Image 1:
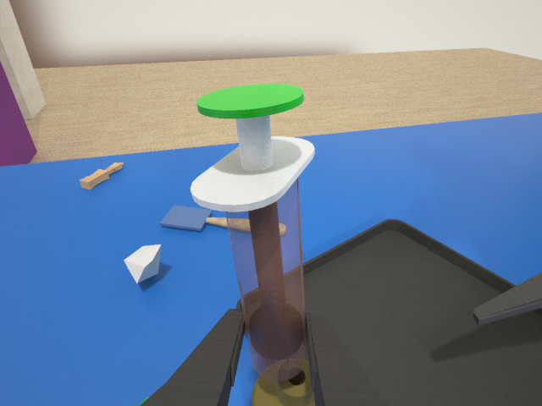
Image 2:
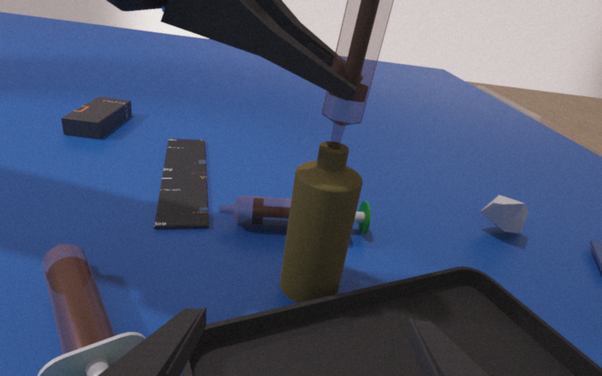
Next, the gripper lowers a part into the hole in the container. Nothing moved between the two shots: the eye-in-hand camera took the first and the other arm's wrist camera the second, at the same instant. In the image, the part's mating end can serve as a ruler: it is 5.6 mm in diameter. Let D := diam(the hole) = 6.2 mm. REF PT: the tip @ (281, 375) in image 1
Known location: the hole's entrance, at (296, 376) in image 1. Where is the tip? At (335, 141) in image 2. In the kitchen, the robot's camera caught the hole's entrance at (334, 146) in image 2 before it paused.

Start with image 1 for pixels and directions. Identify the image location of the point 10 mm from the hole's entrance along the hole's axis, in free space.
(297, 359)
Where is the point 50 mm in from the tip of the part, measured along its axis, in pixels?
(268, 260)
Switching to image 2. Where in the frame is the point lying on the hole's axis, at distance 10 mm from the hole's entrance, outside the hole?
(338, 124)
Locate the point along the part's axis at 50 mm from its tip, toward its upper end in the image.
(364, 23)
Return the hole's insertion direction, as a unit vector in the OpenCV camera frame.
[-0.13, 0.88, 0.46]
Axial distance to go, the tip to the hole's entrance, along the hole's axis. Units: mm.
1 mm
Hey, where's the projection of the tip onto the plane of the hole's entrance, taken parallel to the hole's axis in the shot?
(335, 142)
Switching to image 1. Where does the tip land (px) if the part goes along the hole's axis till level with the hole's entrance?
(281, 376)
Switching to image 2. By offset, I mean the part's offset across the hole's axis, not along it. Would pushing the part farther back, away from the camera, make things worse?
Yes
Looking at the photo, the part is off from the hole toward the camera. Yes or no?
No
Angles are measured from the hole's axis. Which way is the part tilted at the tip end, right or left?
Left
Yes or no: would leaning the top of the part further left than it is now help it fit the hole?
yes
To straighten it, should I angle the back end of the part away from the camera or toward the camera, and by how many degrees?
Toward the camera, 4.8 degrees
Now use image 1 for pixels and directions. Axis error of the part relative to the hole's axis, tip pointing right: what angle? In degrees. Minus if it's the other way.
5.3
